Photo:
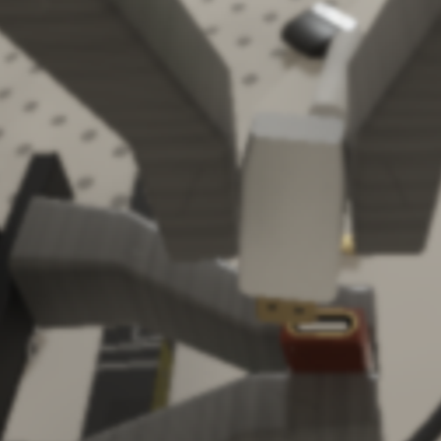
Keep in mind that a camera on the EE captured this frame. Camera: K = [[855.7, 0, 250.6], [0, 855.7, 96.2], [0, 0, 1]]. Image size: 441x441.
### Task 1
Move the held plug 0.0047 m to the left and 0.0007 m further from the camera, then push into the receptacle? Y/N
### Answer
No. That move goes the wrong way. Swing the held plug's rear end 12° to the left and 2° nearer to the camera, pivoting on its tip. Move the held plug 0.0047 m to the right and 0.0007 m further from the camera. Then guide it straight in.

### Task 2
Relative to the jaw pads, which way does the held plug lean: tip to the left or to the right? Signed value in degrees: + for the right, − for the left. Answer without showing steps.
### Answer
-4

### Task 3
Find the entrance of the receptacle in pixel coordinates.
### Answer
(321, 322)

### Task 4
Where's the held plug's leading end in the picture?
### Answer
(285, 318)

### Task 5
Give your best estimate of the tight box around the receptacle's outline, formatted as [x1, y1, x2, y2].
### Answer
[290, 313, 353, 332]

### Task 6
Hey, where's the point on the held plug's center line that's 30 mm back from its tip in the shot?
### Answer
(296, 146)

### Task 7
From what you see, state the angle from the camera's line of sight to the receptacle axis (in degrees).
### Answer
36°

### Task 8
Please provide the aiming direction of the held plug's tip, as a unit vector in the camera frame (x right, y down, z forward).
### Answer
[-0.02, 0.82, 0.58]

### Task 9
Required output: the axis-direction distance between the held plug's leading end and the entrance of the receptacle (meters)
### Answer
0.0040 m

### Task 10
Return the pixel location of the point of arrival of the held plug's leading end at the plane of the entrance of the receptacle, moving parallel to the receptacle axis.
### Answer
(290, 335)

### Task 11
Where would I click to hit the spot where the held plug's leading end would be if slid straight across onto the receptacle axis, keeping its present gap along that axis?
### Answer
(317, 305)
